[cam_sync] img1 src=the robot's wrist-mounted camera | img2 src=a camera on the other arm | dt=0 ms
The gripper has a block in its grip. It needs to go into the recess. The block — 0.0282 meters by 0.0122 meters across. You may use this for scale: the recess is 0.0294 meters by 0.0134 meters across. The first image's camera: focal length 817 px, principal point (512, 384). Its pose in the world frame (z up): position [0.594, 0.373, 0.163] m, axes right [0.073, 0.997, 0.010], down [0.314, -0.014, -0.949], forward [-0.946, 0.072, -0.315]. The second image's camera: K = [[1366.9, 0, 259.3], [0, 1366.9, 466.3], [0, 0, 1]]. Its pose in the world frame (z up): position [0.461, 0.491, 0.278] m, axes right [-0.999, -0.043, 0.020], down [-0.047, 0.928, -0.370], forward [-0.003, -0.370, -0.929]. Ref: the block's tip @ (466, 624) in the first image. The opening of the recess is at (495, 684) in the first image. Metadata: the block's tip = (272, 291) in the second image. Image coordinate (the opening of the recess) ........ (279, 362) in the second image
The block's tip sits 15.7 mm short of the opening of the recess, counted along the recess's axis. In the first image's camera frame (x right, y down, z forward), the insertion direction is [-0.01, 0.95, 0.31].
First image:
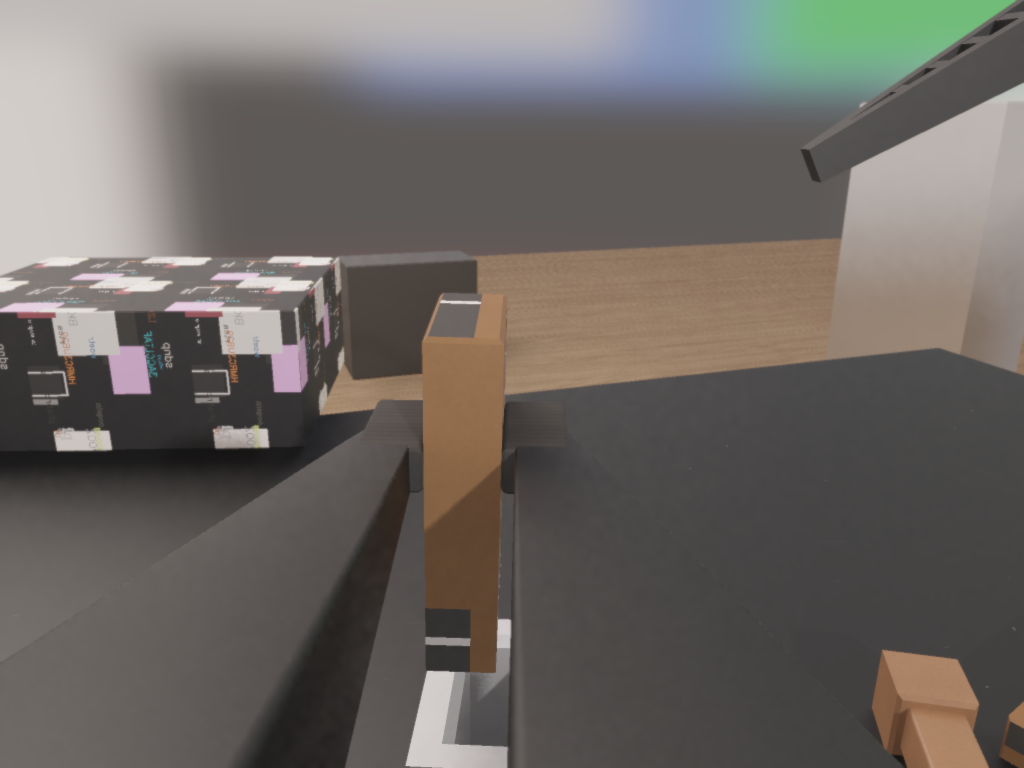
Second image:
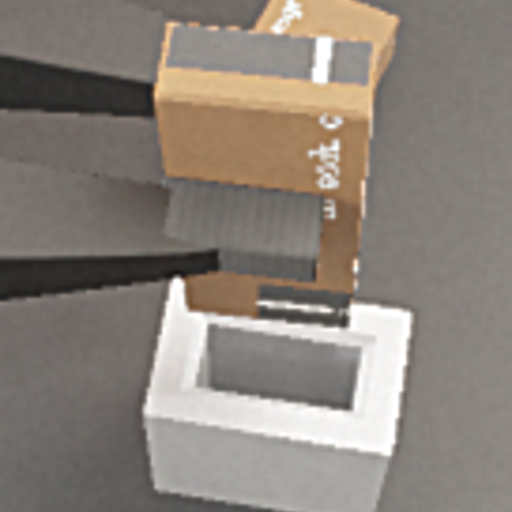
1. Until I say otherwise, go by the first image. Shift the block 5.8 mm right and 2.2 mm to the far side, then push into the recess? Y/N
No. Tilt the block's rear end 2° to the far side, pivoting on its leading end. Turn it 2° clockwise, as seen from its rear end. Then make that move, and push it straight in.

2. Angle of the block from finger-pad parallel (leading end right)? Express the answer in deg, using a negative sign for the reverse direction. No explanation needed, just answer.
-1

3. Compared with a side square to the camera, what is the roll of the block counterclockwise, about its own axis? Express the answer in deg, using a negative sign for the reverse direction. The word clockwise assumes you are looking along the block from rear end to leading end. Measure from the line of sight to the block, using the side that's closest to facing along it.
-3
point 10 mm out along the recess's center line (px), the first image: (496, 642)
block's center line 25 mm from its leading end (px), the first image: (467, 509)
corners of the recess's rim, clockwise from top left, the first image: (469, 638), (531, 641), (527, 739), (454, 736)
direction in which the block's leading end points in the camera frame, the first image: [-0.03, 0.94, 0.35]
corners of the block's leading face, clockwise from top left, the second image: (200, 256), (352, 272), (345, 327), (191, 310)
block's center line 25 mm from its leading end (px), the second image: (270, 214)
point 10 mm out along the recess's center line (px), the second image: (281, 337)
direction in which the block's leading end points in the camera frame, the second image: [0.02, 0.36, 0.93]
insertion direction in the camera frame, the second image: [-0.02, 0.37, 0.93]
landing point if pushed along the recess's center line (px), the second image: (269, 333)
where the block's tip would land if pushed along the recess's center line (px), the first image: (466, 692)

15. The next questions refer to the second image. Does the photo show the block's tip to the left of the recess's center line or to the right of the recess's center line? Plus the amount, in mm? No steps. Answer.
2.2 mm left

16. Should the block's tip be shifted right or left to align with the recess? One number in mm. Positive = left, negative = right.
-2.2
